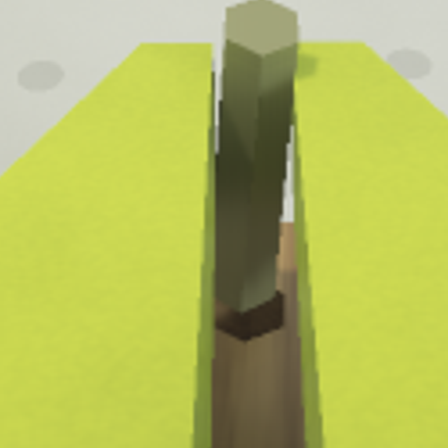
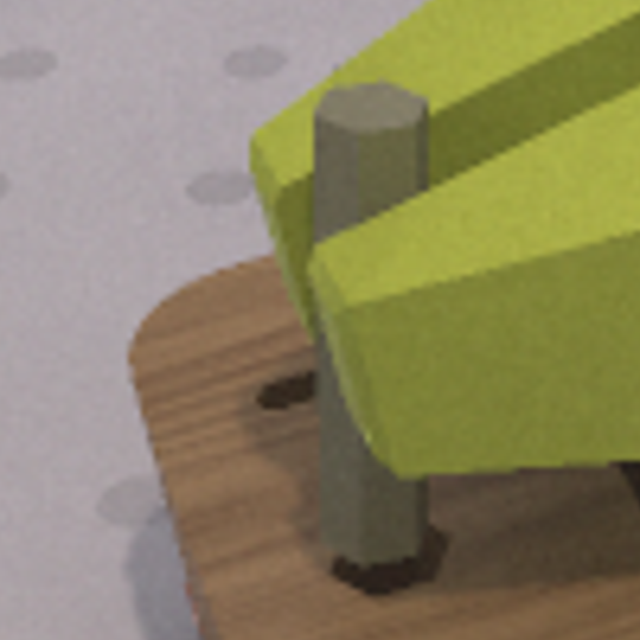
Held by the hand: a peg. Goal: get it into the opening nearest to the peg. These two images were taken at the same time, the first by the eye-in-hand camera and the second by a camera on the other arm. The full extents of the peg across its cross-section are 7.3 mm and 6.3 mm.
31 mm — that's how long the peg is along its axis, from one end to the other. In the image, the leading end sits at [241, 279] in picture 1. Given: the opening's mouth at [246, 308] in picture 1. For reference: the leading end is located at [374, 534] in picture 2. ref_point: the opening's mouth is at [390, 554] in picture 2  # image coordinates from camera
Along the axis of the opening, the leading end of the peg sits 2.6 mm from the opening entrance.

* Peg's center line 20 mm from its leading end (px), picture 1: [254, 122]
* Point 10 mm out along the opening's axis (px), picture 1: [246, 217]
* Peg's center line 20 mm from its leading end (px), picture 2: [372, 268]
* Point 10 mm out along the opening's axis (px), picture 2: [364, 439]
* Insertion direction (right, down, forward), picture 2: [0.11, 0.81, 0.57]
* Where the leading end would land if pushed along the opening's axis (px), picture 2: [381, 563]
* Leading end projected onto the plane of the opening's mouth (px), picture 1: [241, 302]
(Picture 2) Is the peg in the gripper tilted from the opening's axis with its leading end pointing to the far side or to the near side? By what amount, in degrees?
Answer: 5 degrees to the near side
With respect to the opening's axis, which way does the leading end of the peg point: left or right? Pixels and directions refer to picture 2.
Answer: Left
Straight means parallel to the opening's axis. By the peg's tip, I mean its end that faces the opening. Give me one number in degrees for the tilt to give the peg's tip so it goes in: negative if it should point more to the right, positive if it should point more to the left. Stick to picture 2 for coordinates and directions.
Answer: -10°
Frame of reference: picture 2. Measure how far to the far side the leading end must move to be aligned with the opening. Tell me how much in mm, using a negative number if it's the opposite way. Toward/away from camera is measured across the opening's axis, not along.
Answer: +0.6
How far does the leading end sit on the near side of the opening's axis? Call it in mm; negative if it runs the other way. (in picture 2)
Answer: +0.6
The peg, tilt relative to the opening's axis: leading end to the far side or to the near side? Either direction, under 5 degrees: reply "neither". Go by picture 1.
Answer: Far side
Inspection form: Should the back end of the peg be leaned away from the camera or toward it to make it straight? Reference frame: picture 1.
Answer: The back end should be leaned 11° away from the camera.
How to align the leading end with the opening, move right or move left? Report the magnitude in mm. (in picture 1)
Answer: 0.5 mm right
